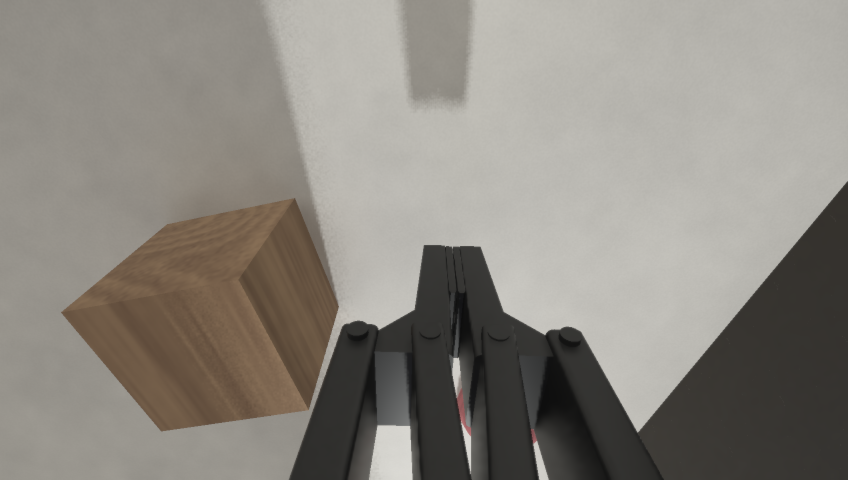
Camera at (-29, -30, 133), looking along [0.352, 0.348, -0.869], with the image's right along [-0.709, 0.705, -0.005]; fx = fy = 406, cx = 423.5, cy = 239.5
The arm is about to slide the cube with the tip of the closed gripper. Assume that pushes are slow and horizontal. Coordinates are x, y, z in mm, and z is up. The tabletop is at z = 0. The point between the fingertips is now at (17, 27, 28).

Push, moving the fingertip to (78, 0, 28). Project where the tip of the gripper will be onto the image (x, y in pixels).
(264, 334)

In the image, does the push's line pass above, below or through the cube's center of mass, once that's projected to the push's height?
Below it

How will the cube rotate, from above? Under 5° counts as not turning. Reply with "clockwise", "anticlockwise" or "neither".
clockwise

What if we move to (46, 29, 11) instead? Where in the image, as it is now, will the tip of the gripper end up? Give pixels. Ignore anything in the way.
(395, 297)

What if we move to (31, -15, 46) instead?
(297, 252)
